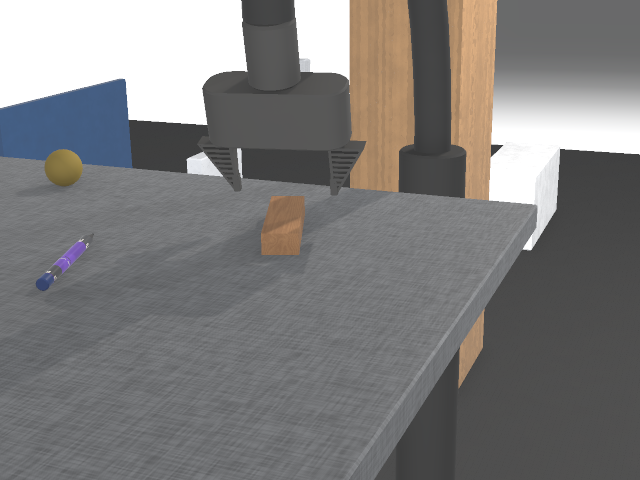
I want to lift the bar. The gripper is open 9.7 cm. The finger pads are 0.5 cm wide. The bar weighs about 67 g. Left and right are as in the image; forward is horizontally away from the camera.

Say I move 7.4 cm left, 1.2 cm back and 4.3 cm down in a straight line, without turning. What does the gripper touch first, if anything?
The bar
